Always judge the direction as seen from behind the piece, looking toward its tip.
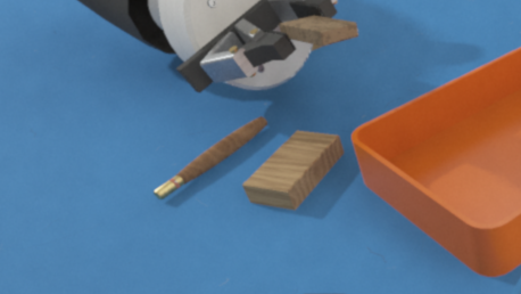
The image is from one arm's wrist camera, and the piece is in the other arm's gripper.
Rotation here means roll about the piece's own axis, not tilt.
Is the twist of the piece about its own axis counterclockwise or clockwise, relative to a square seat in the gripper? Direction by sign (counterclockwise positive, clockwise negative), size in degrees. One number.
24
